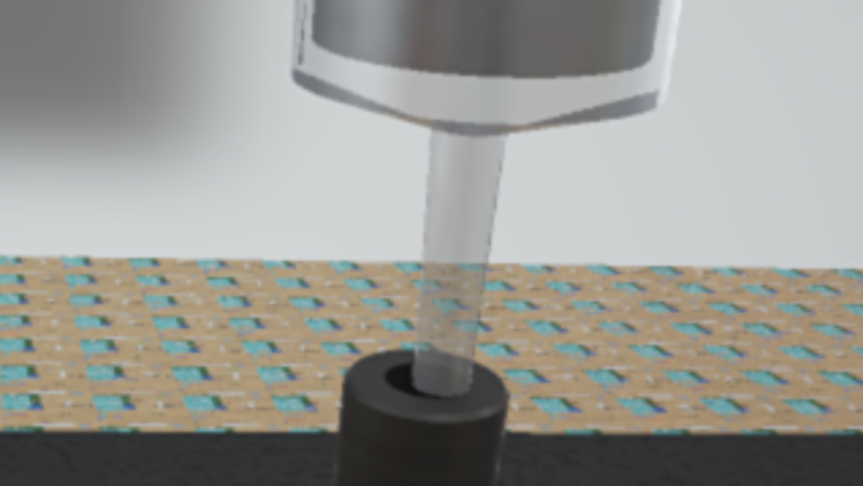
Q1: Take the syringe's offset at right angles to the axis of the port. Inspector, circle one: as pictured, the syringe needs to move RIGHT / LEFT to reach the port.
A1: Left

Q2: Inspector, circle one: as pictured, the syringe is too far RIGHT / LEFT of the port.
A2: Right

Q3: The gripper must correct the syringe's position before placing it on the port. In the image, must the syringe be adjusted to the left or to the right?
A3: To the left

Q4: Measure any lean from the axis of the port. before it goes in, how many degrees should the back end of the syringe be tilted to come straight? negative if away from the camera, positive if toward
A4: +2°

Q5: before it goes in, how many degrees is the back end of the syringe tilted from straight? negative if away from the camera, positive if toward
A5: -2°

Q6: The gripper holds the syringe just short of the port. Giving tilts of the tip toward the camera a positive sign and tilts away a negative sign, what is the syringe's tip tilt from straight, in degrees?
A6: +2°

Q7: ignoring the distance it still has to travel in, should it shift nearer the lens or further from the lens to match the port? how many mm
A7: further from the lens, 1.0 mm

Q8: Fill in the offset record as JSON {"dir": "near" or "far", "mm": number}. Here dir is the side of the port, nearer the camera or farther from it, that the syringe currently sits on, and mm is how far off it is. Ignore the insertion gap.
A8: {"dir": "near", "mm": 1.0}

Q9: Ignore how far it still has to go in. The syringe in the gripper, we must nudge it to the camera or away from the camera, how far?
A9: Away from the camera, 1.0 mm.
